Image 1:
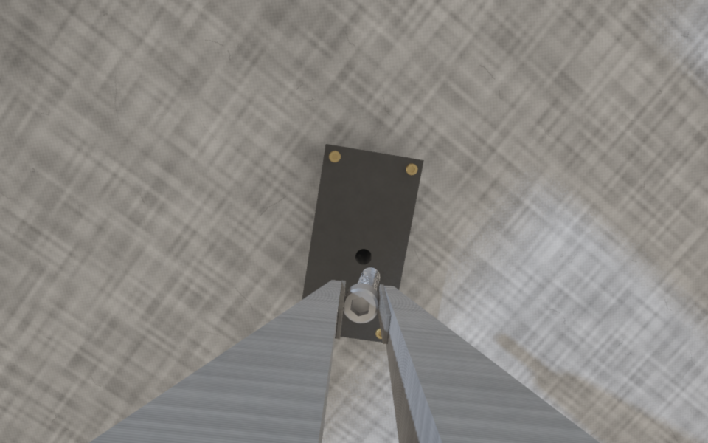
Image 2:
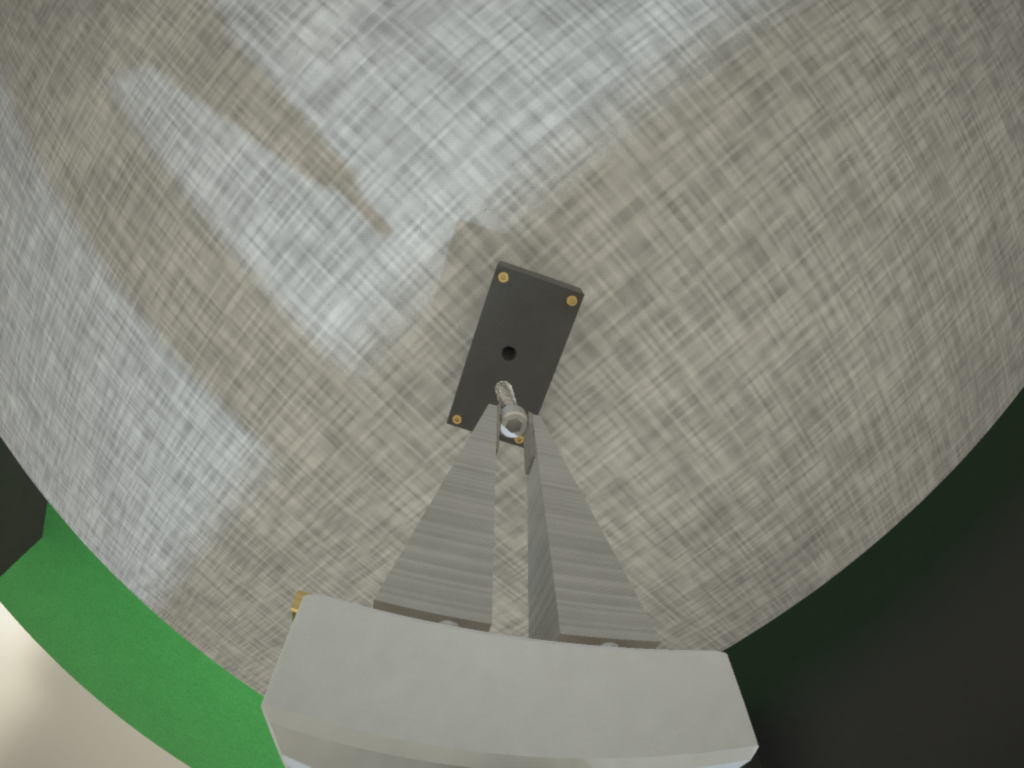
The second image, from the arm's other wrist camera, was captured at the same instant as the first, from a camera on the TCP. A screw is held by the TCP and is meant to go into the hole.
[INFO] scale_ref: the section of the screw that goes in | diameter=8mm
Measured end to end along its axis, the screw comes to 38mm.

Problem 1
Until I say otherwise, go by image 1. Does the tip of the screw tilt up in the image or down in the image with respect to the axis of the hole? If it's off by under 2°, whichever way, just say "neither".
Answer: neither
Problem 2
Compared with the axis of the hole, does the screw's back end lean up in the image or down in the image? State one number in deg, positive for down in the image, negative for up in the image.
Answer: -1
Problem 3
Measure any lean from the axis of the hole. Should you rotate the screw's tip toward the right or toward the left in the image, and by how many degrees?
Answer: Toward the left, 10°
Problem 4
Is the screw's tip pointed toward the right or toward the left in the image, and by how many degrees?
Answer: Toward the right, 10°
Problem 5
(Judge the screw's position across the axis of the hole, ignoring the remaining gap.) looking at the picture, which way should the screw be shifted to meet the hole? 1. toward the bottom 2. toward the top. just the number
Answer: 1
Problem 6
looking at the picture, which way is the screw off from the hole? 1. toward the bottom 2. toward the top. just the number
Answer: 2
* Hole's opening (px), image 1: [363, 256]
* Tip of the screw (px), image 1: [370, 276]
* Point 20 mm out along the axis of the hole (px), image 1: [366, 267]
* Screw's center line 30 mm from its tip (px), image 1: [362, 299]
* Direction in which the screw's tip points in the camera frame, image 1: [0.14, -0.15, 0.98]
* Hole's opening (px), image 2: [508, 353]
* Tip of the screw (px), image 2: [503, 387]
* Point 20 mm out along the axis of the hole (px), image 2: [507, 364]
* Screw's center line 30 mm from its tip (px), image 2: [511, 416]
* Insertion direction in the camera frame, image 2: [0.04, -0.36, 0.93]
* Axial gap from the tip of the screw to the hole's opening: 45 mm
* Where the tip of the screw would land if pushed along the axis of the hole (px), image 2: [507, 359]
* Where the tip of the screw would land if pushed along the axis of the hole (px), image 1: [363, 250]
